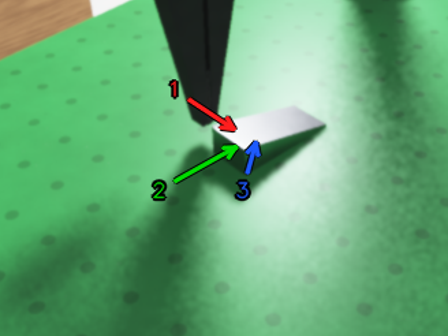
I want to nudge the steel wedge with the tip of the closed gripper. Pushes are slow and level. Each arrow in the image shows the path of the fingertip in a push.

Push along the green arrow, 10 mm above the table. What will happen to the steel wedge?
It slides along with almost no turn.
